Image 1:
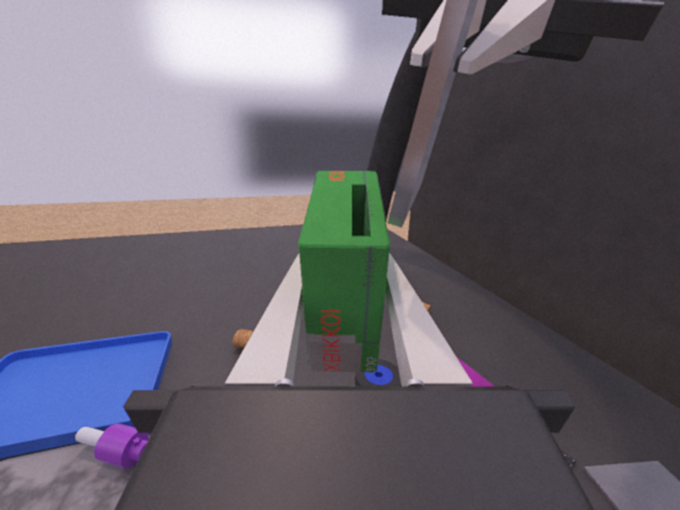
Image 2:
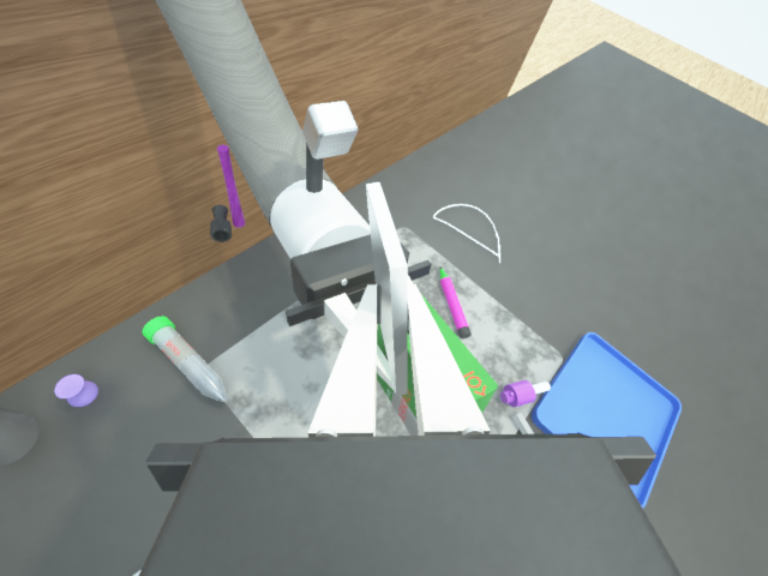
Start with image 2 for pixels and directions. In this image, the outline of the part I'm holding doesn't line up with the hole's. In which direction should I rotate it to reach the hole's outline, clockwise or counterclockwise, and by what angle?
Counterclockwise, 19°.
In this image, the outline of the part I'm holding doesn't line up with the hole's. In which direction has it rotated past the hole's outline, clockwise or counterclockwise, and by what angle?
Clockwise, 19°.
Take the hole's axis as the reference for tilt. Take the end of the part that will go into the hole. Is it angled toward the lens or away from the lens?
Away from the lens
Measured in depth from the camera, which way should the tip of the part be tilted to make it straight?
Toward the camera
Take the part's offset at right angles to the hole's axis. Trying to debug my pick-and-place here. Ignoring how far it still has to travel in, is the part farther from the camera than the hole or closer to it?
Closer
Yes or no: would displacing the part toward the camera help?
No
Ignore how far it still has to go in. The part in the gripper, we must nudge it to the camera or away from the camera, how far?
Away from the camera, 15.0 mm.
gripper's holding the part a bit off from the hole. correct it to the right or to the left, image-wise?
to the right
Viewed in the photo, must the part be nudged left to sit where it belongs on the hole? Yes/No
No
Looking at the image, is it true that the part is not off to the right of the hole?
Yes
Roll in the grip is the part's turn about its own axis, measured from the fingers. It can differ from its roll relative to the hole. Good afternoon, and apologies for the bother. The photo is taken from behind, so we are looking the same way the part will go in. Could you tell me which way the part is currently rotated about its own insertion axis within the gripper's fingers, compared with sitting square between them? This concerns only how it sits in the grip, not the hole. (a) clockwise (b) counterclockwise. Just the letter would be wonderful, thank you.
b
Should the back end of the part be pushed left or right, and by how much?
Right, 7°
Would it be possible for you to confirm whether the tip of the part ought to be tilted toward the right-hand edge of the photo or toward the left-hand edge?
It ought to be tilted toward the left-hand edge.
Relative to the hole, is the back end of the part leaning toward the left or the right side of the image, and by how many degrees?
Toward the left side, 7 degrees
